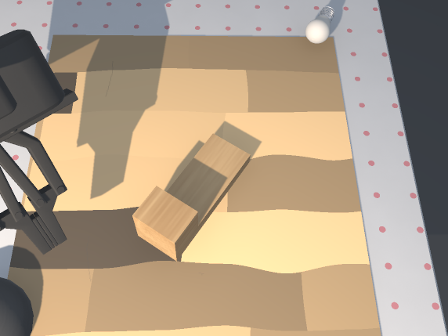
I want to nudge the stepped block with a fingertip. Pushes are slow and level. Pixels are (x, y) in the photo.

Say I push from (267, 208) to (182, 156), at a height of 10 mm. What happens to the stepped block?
It slides, and turns counterclockwise by about 50° (seen from above).
